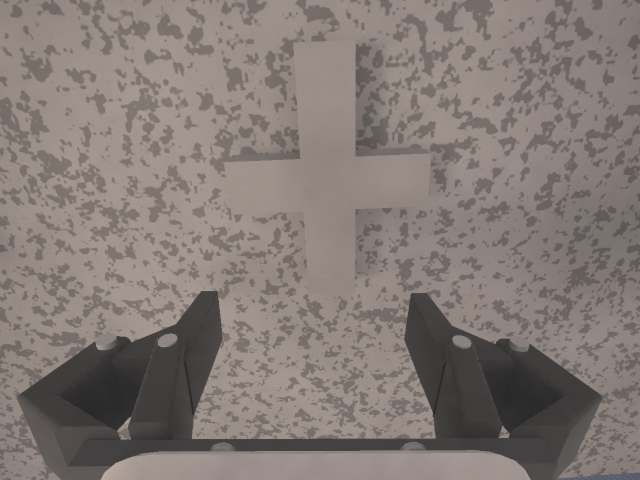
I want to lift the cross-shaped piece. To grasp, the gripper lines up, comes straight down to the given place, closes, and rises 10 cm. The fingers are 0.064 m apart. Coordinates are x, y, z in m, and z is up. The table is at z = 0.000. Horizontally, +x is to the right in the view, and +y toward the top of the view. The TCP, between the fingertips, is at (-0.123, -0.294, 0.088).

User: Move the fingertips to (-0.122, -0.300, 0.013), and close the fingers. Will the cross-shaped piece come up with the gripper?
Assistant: Yes

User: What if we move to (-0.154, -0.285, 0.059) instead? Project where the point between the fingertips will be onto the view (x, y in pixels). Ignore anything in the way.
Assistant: (237, 257)

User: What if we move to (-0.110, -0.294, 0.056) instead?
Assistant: (344, 270)

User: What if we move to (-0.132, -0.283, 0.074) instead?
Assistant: (289, 270)

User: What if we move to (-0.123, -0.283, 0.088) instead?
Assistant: (314, 287)
